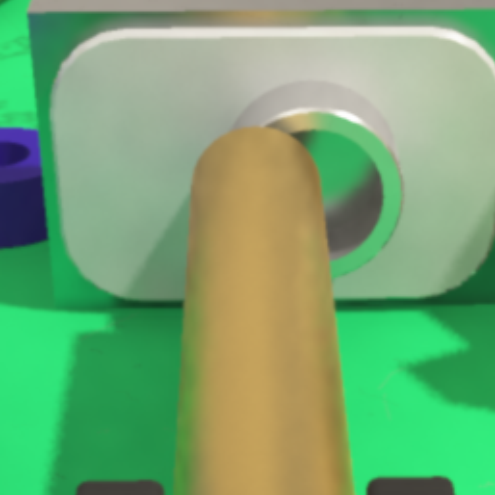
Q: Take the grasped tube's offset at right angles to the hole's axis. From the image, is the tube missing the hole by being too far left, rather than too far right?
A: Yes

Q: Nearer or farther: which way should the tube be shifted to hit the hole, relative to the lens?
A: Farther
